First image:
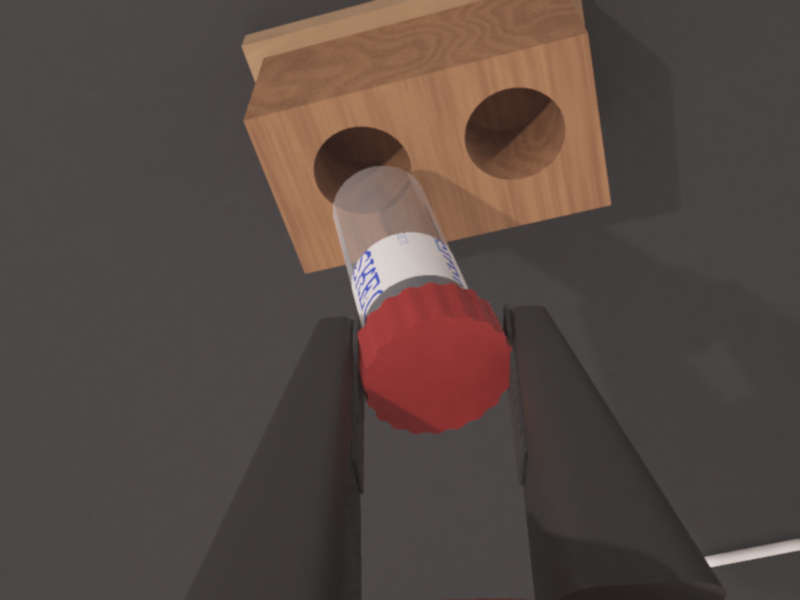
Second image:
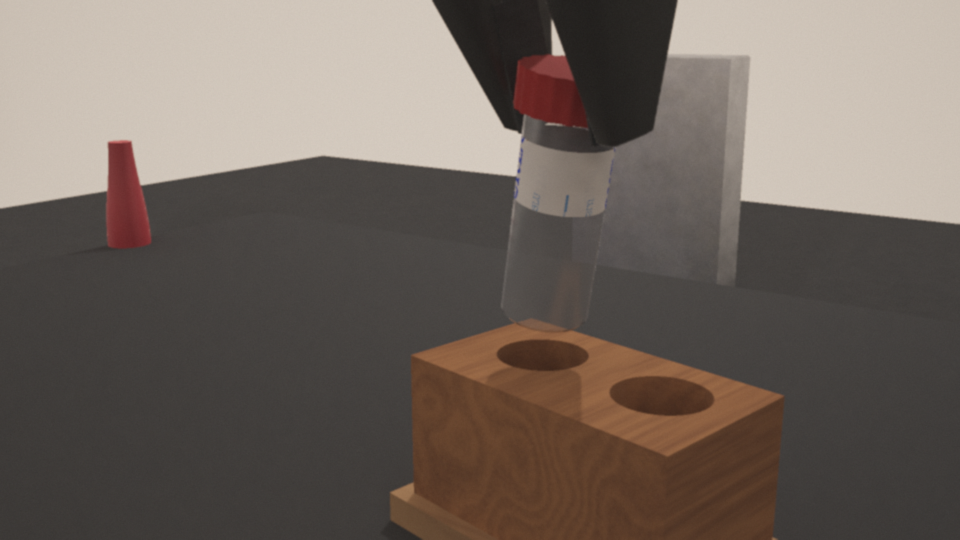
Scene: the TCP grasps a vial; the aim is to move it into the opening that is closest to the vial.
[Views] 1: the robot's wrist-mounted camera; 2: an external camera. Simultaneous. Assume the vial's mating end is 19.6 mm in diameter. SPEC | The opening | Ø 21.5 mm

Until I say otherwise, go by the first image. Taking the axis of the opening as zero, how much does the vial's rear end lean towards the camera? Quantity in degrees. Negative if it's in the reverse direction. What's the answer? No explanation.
1
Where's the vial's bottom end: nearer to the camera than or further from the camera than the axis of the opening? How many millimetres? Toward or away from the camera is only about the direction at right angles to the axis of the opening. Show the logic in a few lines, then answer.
The first image: tip at (378, 206), opening at (362, 171)
The second image: tip at (543, 314), opening at (542, 354)
Let g be the gap along the axis, d the offset away from the first image's camera, and s the offset to the right in the first image
s ≈ 3.7 mm
In the first image it looks 6.9 mm out along the axis: 0.47 g + 0.88 d - 0.02 s = 6.9
In the second image it looks 9.1 mm out along the axis: 0.94 g - 0.17 d - 0.3 s = 9.1
Solving: g = 11.2 mm, d = 1.9 mm
=> further, 1.9 mm
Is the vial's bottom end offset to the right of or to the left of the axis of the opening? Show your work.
Tip at (378, 206), opening at (362, 171)
Gap along the axis ≈ 11.2 mm
Pushed straight in, it lands at (379, 180)
Its miss has a component of 16.9 px to the right
Scale that way ≈ 4.57 px/mm
Offset = 16.9 / 4.57 = 3.7 mm
=> right
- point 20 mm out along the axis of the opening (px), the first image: (360, 219)
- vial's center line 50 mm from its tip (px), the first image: (432, 355)
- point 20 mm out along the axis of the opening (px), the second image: (543, 271)
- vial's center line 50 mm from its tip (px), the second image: (574, 96)
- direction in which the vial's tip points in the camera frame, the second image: [-0.10, 0.91, 0.40]
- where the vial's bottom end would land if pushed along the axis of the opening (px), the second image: (543, 360)
